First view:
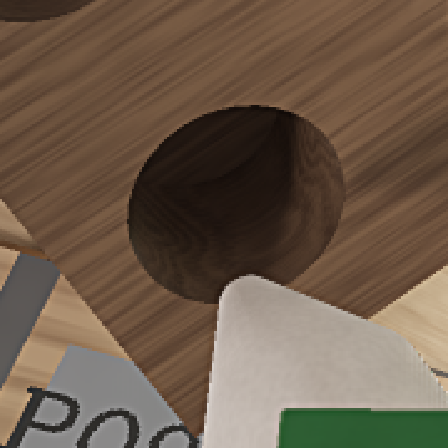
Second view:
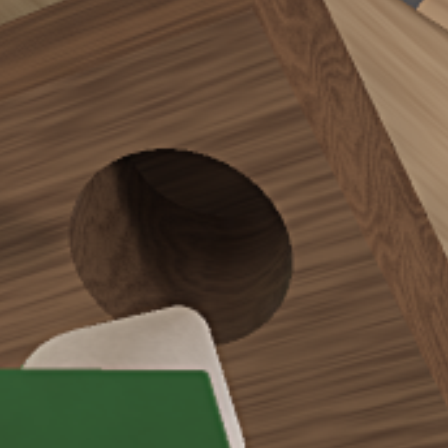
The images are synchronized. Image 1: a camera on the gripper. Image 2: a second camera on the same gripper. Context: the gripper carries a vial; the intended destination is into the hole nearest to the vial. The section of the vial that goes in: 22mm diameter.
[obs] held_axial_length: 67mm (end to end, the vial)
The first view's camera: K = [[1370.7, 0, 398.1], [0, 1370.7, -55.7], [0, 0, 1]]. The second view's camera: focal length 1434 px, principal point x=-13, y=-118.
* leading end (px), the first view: x=244, y=298
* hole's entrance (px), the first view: x=239, y=206
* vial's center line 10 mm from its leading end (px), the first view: x=279, y=358
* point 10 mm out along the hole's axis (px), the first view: x=260, y=251
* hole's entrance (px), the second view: x=178, y=250
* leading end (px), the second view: x=183, y=331
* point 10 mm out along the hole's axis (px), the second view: x=162, y=300
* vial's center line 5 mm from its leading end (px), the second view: x=169, y=356
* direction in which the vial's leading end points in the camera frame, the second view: [0.39, -0.21, 0.90]
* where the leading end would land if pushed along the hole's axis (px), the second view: x=207, y=245
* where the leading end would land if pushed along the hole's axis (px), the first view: x=211, y=220
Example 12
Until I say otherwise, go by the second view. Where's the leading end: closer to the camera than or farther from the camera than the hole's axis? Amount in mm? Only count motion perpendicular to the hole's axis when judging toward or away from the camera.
2 mm closer
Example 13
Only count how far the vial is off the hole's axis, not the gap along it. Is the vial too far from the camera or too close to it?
Too close to the camera, by 2 mm.
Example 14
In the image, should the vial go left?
Yes
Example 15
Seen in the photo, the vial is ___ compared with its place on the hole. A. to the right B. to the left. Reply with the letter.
A
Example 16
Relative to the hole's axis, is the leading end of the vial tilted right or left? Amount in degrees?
6.9° right
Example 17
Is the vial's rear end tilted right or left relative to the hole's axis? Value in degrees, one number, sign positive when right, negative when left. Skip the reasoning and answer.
-6.9
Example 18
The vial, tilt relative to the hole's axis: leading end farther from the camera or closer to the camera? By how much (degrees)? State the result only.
3.0° farther
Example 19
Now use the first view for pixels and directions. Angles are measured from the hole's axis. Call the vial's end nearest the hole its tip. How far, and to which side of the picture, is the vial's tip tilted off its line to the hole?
4.5° to the left
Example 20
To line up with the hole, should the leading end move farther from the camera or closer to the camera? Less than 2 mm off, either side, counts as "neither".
neither
